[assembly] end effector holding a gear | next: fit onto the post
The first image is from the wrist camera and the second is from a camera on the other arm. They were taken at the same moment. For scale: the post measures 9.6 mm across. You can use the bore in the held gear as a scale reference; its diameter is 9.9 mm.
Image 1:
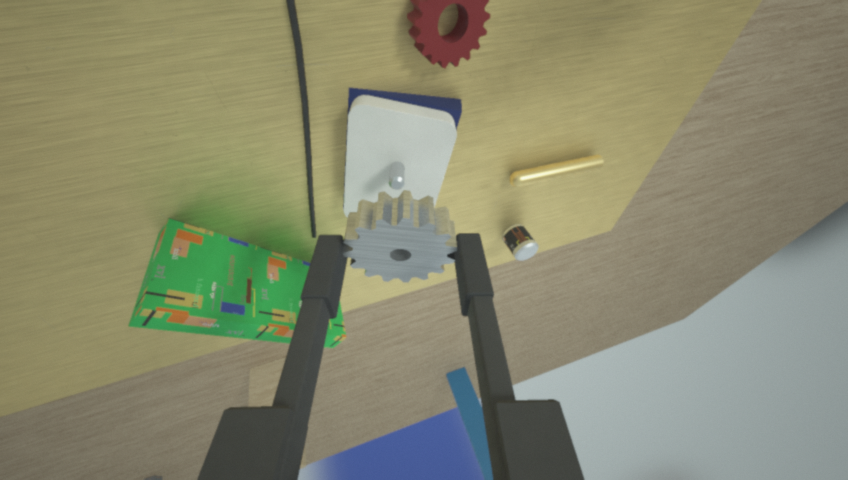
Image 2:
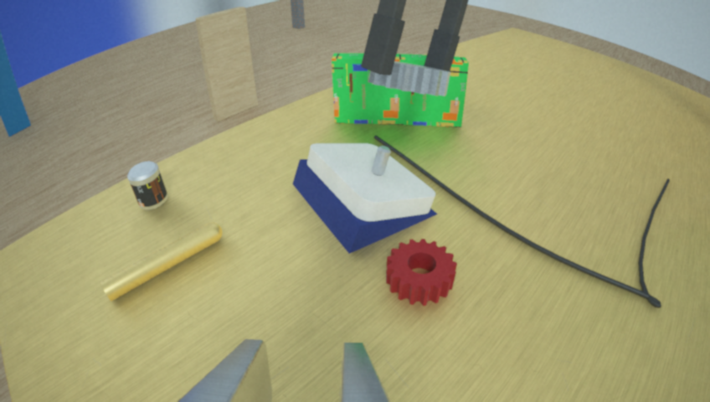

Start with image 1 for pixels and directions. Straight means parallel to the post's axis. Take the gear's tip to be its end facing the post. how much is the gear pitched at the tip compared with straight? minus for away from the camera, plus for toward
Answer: +9°

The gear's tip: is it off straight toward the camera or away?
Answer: Toward, by 9°.

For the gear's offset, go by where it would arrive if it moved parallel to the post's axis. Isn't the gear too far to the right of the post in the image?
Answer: Yes

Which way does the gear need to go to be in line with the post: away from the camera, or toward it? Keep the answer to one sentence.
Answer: It needs to go away from the camera.
